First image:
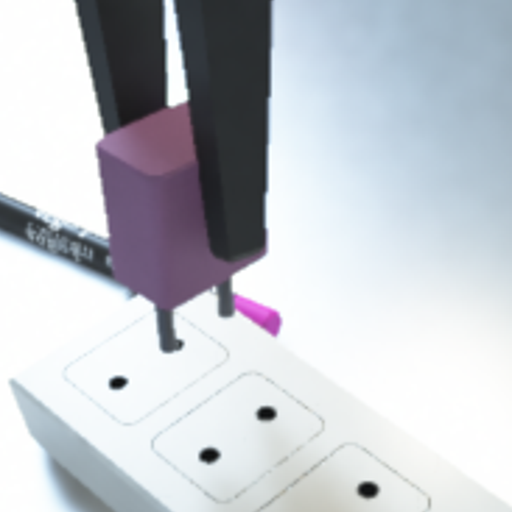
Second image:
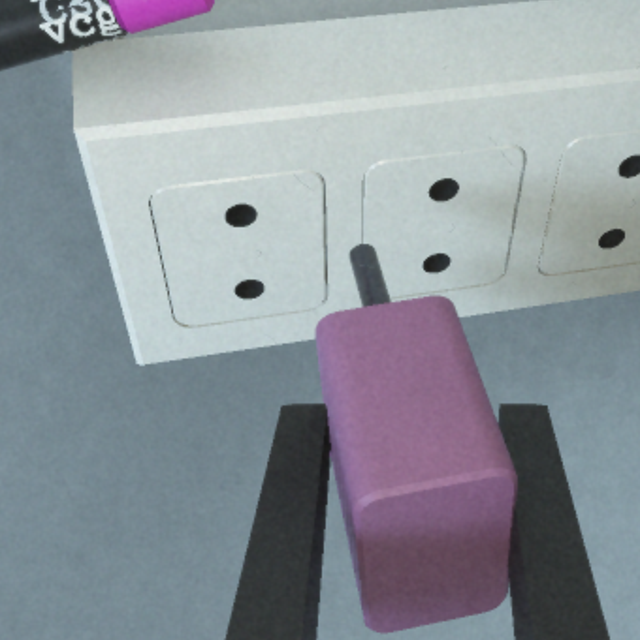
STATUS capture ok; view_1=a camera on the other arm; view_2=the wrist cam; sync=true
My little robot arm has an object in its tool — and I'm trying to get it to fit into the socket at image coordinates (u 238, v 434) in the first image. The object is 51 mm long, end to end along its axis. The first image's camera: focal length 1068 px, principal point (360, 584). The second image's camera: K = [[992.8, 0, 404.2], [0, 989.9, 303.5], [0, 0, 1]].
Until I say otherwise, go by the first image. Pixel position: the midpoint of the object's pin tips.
(197, 332)
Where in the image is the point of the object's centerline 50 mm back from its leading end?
(181, 136)
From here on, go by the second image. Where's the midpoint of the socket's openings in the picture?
(440, 228)
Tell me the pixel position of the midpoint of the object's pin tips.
(365, 296)
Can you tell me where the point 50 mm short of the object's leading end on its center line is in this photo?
(436, 554)
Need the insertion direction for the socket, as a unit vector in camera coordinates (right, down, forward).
[-0.22, -0.75, 0.63]
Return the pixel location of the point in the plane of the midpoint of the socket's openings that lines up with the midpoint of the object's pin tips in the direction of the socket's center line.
(344, 218)
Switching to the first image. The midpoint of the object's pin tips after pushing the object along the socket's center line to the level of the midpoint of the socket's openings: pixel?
(208, 386)
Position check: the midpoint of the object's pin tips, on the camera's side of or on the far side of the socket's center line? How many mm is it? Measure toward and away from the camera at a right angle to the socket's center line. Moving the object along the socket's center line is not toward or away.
far side, 18.0 mm
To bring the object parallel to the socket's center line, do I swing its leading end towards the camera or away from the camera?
away
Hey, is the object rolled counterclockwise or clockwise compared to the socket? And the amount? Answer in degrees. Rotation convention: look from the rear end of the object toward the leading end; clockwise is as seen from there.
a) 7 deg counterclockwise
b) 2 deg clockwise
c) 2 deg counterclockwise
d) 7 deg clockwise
c
